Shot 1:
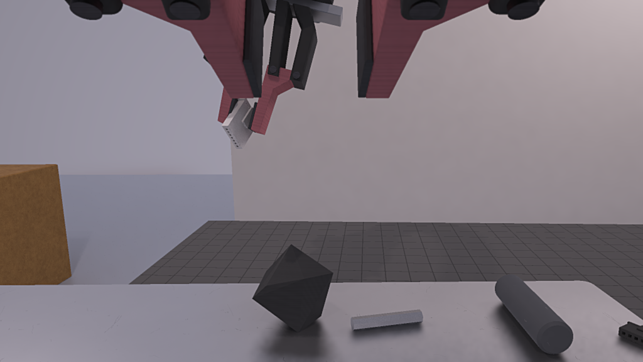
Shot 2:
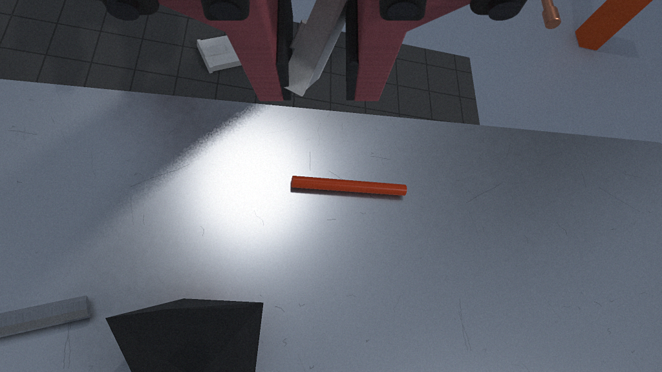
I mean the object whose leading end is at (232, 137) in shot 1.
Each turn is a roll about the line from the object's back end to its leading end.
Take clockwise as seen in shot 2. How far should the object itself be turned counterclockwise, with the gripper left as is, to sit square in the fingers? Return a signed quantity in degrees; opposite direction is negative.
26.0
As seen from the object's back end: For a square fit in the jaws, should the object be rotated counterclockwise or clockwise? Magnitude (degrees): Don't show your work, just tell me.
Counterclockwise, 26.0 deg
